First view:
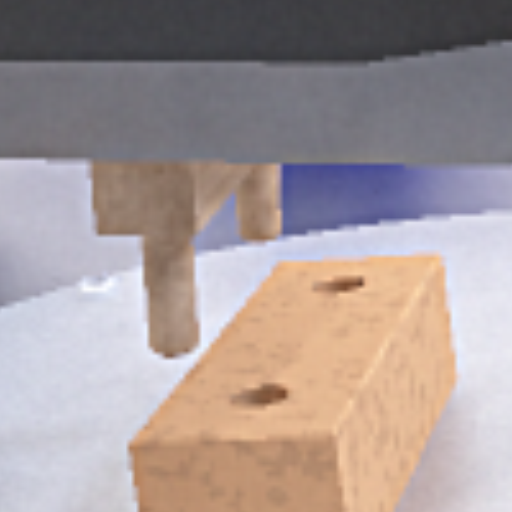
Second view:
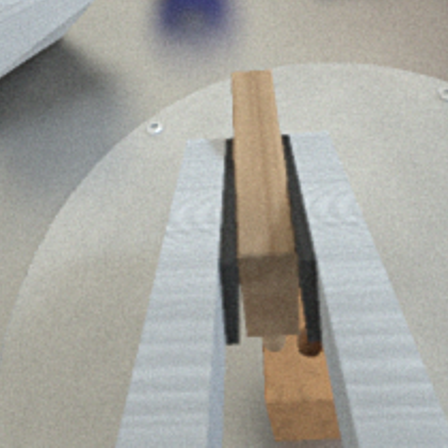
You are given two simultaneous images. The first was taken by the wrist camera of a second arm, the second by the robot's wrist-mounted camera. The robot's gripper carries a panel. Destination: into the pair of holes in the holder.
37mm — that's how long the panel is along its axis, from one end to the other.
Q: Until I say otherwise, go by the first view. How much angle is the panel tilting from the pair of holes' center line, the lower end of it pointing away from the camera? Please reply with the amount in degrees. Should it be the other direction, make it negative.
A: 3
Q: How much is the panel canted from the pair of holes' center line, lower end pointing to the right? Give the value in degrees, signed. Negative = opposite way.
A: -4
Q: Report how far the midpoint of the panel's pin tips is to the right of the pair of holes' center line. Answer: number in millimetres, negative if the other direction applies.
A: -7
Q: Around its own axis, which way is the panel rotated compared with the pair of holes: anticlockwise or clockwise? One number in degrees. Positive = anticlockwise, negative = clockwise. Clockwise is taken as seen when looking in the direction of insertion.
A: 1
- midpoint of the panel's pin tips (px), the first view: (220, 289)
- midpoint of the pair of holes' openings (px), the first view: (301, 336)
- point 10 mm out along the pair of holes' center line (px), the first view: (288, 242)
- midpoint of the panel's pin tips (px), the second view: (266, 259)
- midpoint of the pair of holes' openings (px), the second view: (299, 264)
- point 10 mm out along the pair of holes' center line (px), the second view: (295, 236)
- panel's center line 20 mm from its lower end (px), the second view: (262, 201)
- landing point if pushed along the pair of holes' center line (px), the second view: (270, 276)
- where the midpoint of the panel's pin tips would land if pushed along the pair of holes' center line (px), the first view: (228, 347)
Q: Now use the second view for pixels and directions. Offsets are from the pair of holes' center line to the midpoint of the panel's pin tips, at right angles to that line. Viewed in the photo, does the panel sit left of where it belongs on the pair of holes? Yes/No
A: Yes
